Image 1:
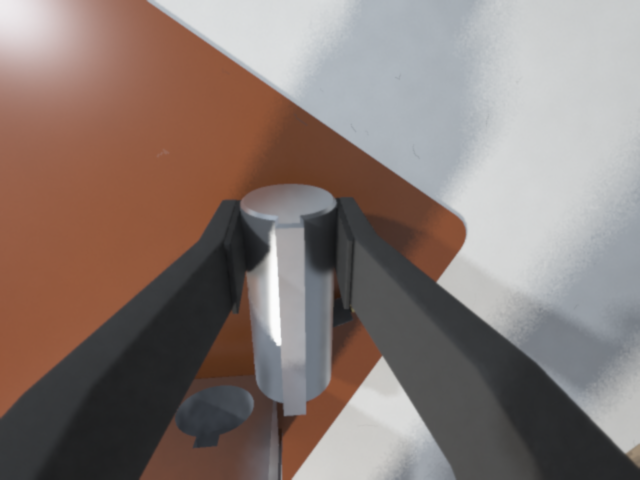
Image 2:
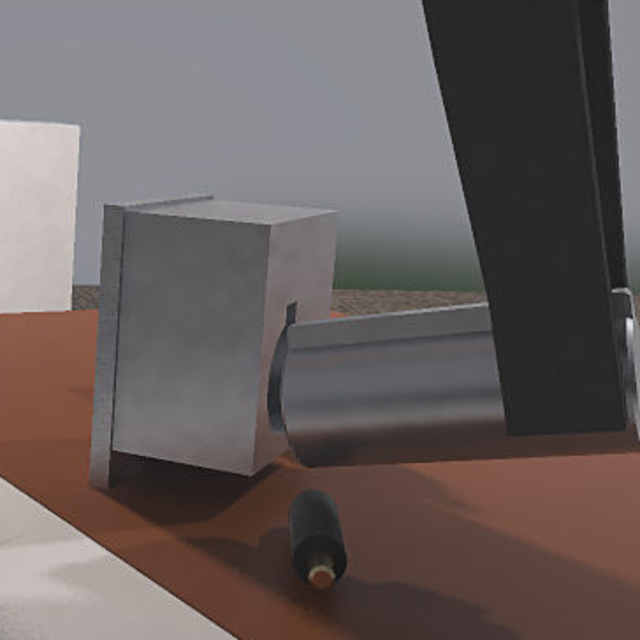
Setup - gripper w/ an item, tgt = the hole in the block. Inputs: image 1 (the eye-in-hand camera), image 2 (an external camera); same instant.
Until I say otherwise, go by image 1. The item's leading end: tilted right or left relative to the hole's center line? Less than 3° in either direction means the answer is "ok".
ok
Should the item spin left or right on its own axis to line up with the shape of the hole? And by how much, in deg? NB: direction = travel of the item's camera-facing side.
0°
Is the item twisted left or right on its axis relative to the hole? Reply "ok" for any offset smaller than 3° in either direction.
ok
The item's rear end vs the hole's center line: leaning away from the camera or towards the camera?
Towards
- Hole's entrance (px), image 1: (215, 408)
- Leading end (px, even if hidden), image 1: (293, 374)
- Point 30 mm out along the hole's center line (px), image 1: (208, 341)
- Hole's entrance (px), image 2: (286, 377)
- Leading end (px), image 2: (301, 405)
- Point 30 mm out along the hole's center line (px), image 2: (399, 394)
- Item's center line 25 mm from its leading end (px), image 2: (405, 398)
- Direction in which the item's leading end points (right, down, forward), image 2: [-0.87, 0.10, 0.48]
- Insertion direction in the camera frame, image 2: [-0.89, -0.12, 0.44]
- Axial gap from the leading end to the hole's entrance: 13.8 mm
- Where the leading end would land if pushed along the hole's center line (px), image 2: (246, 396)
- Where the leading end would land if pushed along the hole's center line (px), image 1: (295, 404)
